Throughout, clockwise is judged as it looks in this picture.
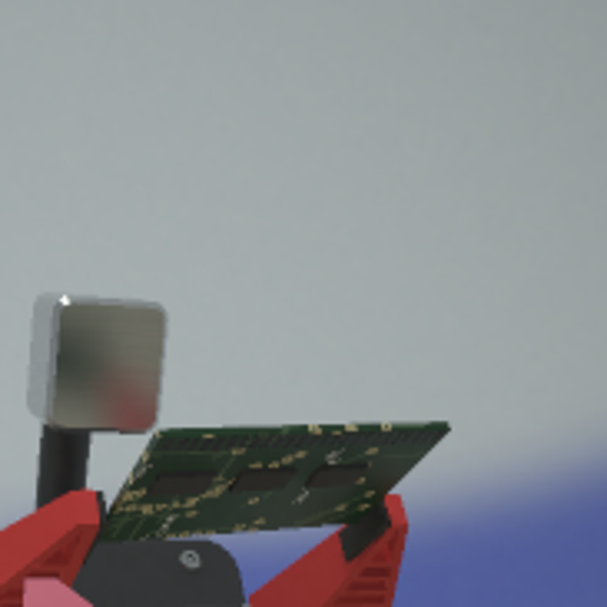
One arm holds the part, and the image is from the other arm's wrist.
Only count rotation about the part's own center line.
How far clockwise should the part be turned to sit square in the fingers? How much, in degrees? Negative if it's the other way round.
+4
